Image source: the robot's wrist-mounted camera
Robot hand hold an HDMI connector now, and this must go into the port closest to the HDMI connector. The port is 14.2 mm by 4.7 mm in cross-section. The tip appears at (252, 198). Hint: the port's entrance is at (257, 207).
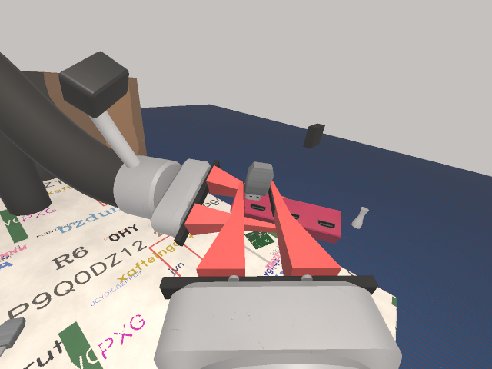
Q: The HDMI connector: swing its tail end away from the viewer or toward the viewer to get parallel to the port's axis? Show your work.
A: Tip at (252, 198)
30 mm back along its center line: (260, 172)
If it were straight, that would be at (255, 177)
The difference has a component of 6.1 px away from the viewer
At about 0.96 px/mm, that's 6.1 / 0.96 = 6.4 mm
Its tail end leans asin(6.4 / 30) = 12° that way, so its tip points toward the viewer
Answer: Toward

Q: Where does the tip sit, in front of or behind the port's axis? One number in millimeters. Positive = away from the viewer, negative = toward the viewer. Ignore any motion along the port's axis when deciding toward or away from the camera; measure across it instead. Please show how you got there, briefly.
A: Tip at (252, 198), port at (257, 207)
Gap along the axis ≈ 12.6 mm
Pushed straight in, it lands at (252, 205)
Its miss has a component of 1.1 px away from the viewer
Scale that way ≈ 0.9 px/mm
Offset = 1.1 / 0.9 = 1.2 mm
Answer: +1.2

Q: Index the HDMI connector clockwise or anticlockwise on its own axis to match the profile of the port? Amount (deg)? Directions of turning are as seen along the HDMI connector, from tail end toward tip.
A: 16° clockwise

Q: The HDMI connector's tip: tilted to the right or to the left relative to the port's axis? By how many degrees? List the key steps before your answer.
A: Tip at (252, 198)
30 mm back along its center line: (260, 172)
If it were straight, that would be at (255, 177)
The difference has a component of 5.3 px to the right
At about 1.26 px/mm, that's 5.3 / 1.26 = 4.2 mm
Its tail end leans asin(4.2 / 30) = 8° that way, so its tip points to the left
Answer: 8° left

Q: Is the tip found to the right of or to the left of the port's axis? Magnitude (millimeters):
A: 5.5 mm left
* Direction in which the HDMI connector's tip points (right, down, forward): [-0.18, 0.73, 0.66]
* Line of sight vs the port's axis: 31°
